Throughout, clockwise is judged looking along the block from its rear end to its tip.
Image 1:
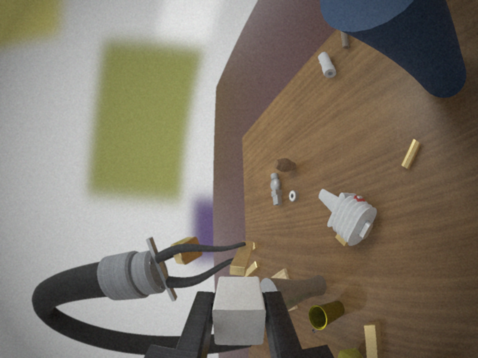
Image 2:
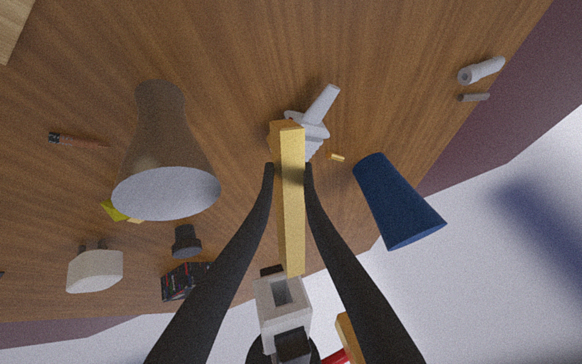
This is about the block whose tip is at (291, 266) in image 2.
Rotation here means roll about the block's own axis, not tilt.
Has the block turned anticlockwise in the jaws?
Yes

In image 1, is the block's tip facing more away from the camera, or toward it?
Toward

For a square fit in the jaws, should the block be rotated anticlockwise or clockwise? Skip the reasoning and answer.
Clockwise

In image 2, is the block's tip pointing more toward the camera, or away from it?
Away
